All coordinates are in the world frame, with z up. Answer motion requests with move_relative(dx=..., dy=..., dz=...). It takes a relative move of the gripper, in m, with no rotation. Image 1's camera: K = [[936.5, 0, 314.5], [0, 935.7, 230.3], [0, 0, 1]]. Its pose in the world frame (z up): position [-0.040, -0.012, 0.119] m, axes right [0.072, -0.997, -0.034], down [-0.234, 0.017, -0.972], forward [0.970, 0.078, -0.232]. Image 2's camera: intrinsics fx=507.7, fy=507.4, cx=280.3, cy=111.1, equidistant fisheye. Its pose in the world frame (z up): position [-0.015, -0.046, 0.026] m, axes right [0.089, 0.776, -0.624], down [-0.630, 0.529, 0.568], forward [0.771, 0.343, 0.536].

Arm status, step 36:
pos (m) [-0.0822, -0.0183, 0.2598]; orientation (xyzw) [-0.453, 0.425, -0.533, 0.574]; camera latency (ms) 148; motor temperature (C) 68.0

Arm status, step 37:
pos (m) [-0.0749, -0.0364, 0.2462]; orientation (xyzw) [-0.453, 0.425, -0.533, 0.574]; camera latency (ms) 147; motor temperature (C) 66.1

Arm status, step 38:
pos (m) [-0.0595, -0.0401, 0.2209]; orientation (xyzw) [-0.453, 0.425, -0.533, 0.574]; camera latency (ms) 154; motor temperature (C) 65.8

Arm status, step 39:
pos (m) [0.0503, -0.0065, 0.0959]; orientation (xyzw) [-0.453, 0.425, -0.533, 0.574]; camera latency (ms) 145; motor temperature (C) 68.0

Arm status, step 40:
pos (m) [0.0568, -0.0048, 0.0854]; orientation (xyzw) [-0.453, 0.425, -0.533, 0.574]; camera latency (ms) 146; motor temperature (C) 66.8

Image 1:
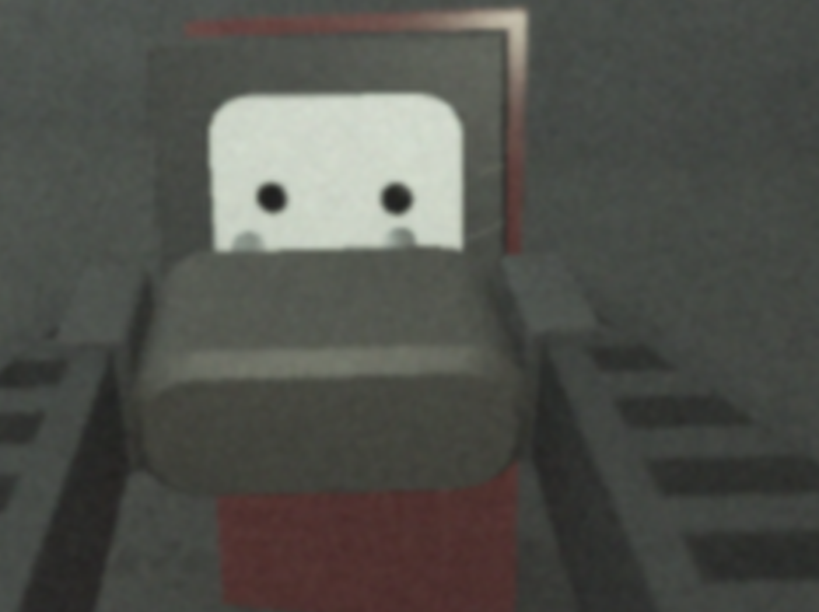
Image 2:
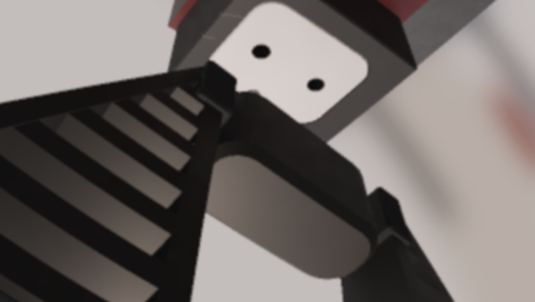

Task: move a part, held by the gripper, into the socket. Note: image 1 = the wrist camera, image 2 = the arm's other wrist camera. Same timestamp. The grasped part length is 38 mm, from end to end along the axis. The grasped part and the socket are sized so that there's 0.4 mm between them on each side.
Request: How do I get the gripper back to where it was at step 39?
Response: move_relative(dx=-0.0065, dy=-0.0017, dz=0.0105)
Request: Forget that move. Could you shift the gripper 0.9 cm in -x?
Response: move_relative(dx=-0.0090, dy=0.0000, dz=0.0000)
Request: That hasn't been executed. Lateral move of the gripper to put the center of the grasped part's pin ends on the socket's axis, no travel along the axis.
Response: move_relative(dx=0.0005, dy=0.0032, dz=0.0011)
